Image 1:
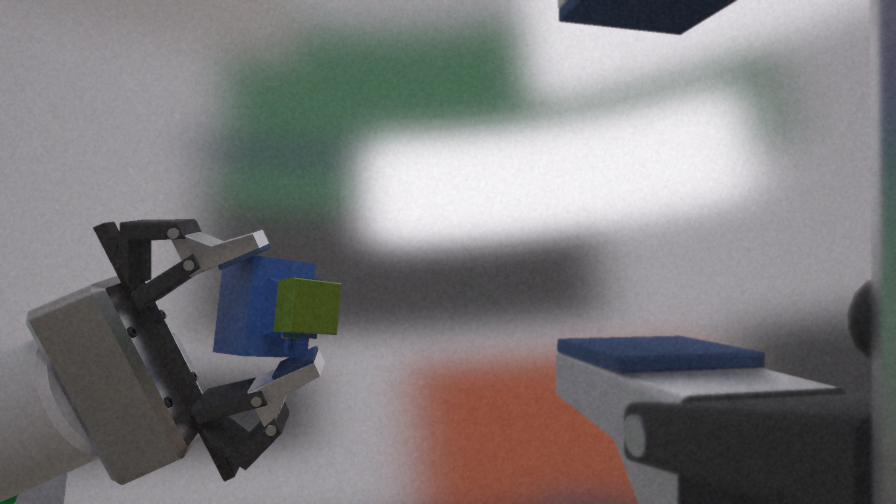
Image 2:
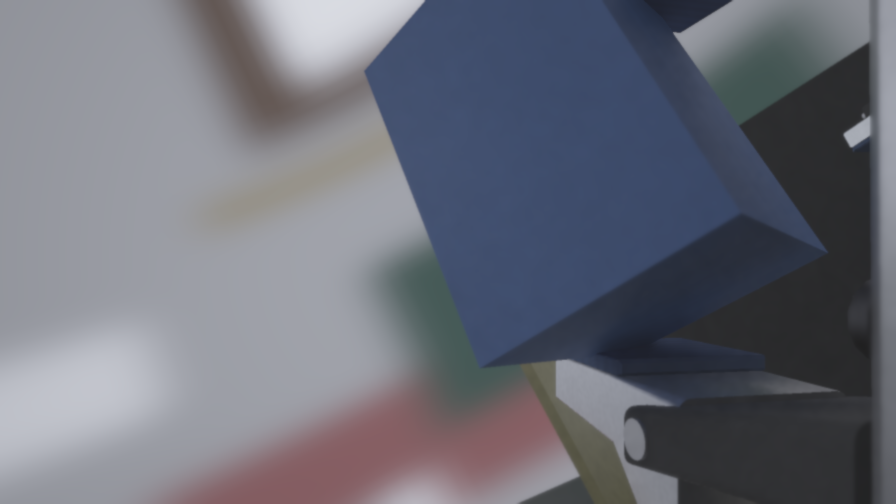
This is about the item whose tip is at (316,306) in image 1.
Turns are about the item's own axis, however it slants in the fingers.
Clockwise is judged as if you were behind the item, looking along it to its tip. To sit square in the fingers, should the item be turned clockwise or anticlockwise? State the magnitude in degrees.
clockwise, 31°
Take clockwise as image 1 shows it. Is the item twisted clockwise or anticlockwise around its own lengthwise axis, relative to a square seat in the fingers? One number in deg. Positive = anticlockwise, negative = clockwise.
-31
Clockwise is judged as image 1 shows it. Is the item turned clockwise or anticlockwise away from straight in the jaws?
clockwise
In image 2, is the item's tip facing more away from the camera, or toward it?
away
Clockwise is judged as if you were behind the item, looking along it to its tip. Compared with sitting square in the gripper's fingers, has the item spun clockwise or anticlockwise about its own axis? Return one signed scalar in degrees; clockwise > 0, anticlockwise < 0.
-31
